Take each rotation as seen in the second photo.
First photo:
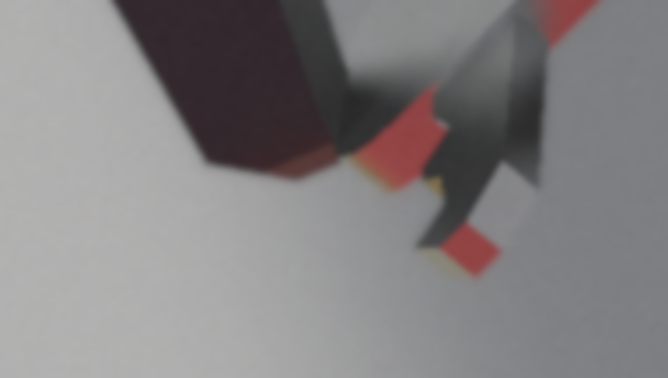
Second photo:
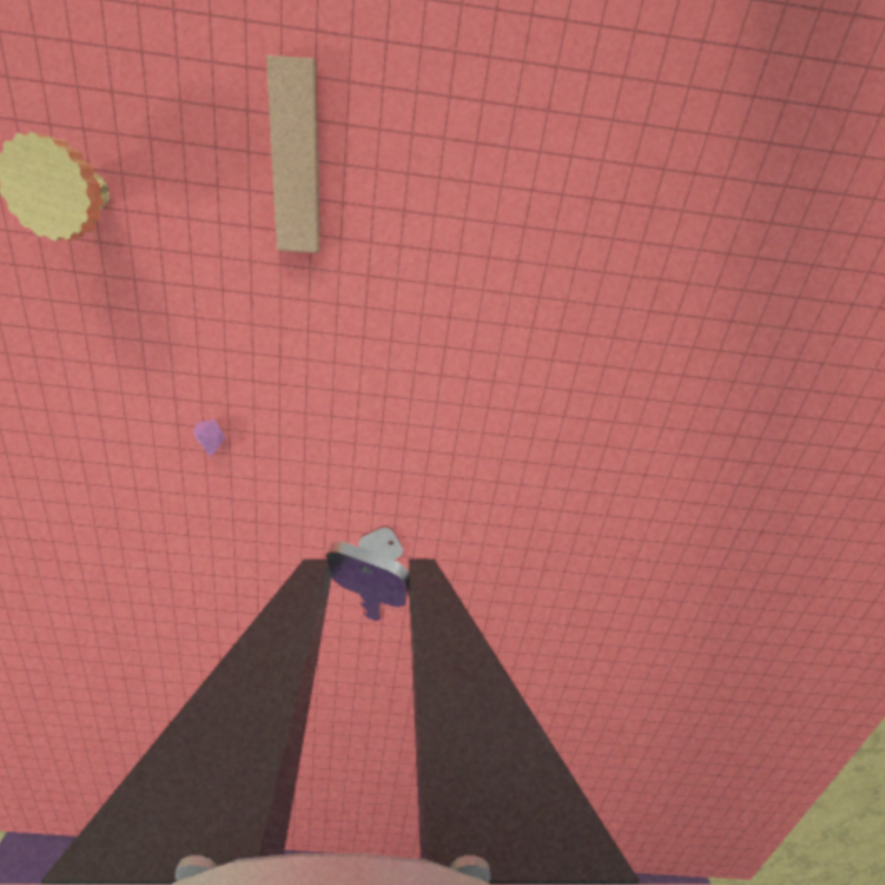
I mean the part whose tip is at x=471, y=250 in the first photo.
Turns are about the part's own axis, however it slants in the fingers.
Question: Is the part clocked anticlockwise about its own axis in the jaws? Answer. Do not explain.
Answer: no
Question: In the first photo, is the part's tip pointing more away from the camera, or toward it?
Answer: toward
